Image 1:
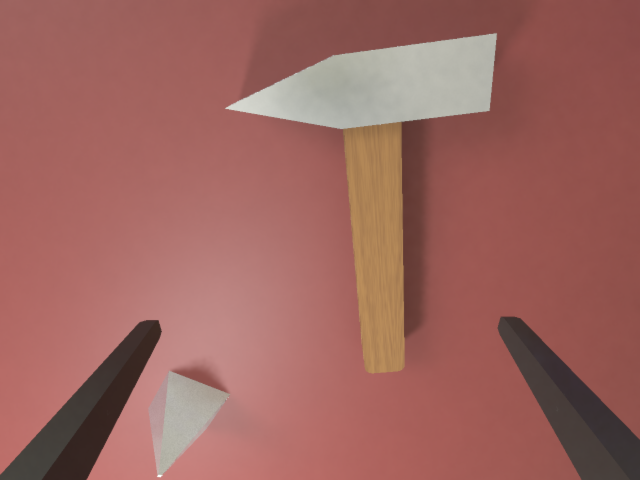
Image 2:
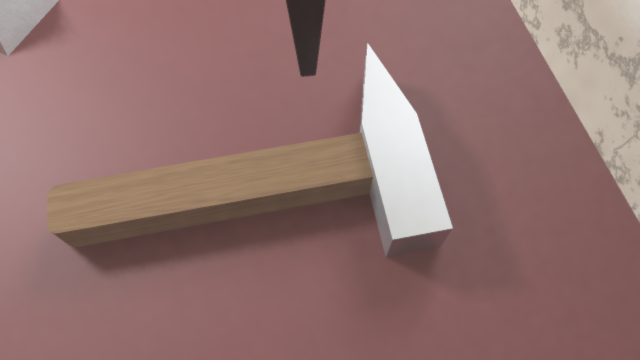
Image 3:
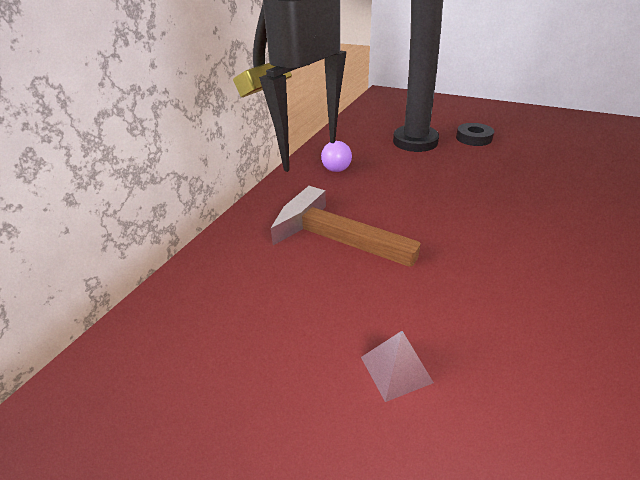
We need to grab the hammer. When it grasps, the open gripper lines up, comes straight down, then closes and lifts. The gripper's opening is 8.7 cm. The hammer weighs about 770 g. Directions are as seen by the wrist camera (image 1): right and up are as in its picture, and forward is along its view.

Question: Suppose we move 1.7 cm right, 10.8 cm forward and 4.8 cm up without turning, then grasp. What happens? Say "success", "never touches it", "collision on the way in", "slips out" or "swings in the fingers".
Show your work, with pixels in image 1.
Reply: Open fingertips: (276, 194) and (431, 192)
Their height above the table: 1.4 cm
Way in: clear.
The fingers overlap it by 0.9 cm from their tips.
Width at the pads: 2.7 cm
Once gripped, the pads press on it head-on.
Weight: about 770 g
Center of mass: (377, 104), 4.7 cm horizontally from the middle of where it's gripped
That's more twist than the pads can resist.
Answer: swings in the fingers
